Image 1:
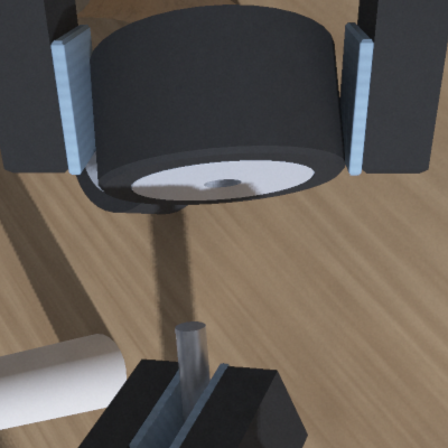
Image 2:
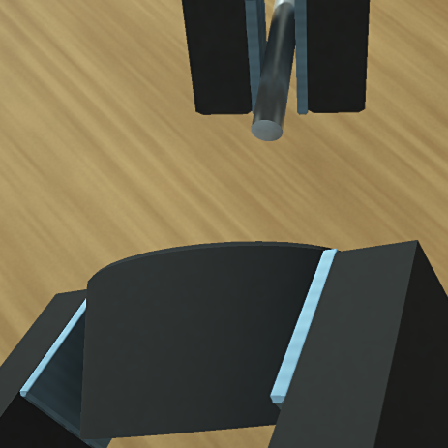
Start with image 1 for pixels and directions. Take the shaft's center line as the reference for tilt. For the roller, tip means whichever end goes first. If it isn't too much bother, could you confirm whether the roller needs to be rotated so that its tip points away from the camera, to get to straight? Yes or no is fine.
Yes
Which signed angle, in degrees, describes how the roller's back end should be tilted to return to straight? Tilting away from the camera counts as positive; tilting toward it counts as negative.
-17°
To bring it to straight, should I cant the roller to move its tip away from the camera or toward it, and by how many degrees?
Tip away from the camera, 17°
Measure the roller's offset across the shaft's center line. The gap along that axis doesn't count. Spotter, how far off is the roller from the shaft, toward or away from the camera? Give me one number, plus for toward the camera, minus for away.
-5 mm
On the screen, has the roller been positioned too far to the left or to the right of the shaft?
It has been positioned too far to the right.
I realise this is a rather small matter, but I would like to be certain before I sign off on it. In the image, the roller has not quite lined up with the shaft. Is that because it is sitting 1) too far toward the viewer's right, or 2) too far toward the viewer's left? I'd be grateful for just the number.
1
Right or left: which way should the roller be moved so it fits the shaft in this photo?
left
